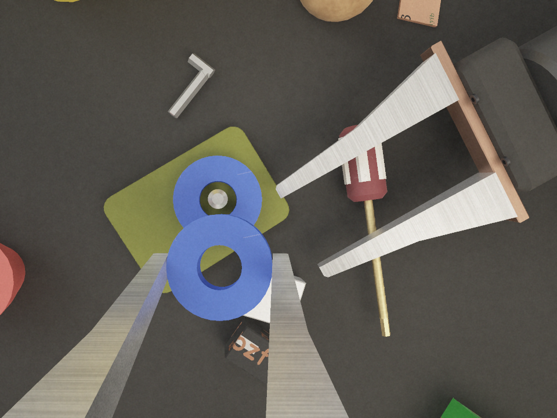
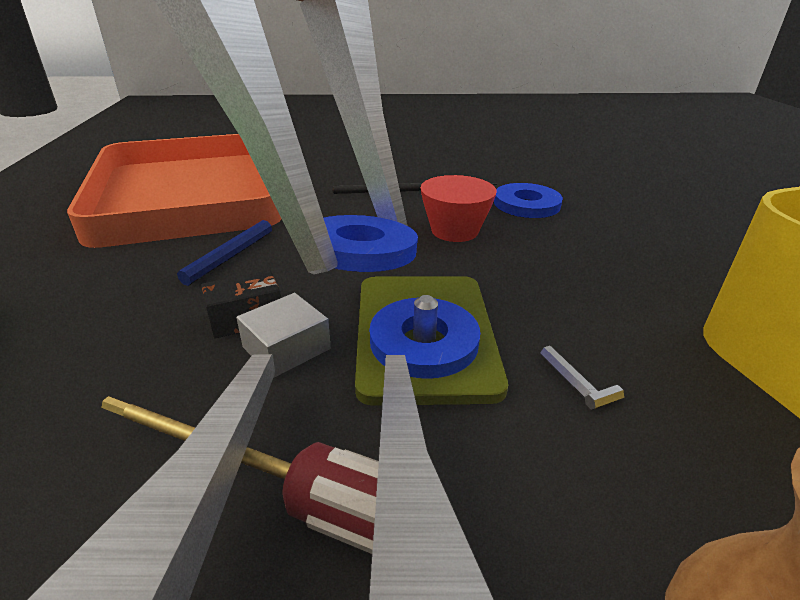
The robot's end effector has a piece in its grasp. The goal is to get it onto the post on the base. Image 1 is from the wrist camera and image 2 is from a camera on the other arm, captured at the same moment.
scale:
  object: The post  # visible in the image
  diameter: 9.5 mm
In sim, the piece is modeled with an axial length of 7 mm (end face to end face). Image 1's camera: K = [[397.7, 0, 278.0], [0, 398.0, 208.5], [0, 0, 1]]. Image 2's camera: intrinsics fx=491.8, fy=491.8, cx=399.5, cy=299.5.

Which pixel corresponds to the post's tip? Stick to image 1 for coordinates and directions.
(217, 198)
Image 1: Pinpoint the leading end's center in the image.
(221, 265)
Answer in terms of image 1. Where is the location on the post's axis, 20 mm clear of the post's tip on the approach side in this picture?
(217, 197)
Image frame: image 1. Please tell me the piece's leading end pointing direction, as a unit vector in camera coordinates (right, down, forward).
[0.01, -0.01, 1.00]
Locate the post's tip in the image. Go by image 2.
(426, 298)
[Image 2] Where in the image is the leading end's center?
(359, 249)
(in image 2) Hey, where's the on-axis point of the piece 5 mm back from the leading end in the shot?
(360, 237)
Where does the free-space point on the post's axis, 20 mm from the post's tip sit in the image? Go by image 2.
(428, 254)
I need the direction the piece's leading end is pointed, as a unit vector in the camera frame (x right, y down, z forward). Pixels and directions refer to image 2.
[-0.08, 0.89, 0.45]
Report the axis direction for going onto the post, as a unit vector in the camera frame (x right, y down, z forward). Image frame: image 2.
[-0.01, 0.83, 0.56]
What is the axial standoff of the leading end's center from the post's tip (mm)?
14.6 mm
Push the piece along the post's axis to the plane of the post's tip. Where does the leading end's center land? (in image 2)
(360, 280)
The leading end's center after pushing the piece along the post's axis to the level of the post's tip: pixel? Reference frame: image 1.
(221, 260)
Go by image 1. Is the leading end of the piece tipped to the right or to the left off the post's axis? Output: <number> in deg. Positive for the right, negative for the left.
8
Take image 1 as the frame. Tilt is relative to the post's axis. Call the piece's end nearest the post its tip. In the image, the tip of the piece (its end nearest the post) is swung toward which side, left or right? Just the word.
right
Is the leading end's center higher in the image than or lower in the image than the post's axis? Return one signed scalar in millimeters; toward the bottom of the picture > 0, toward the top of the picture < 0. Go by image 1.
29.6
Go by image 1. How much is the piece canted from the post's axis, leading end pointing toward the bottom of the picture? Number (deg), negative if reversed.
0
